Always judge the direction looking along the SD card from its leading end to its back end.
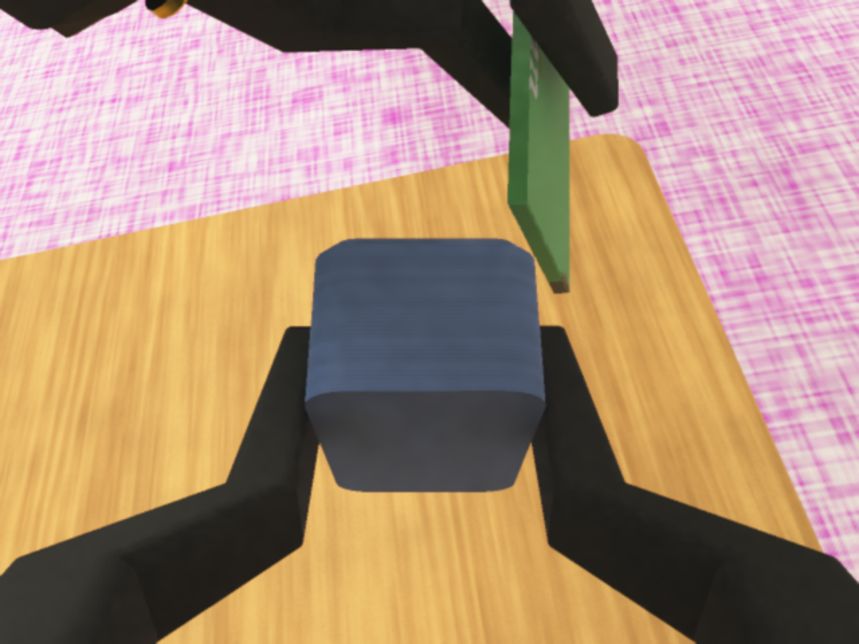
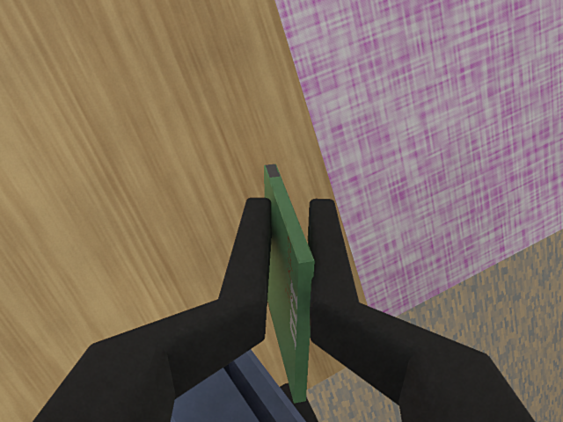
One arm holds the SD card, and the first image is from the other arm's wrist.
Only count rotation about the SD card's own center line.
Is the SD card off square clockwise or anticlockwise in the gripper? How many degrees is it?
13.8° clockwise

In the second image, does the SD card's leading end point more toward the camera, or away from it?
Away

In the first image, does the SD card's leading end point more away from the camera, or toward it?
Toward
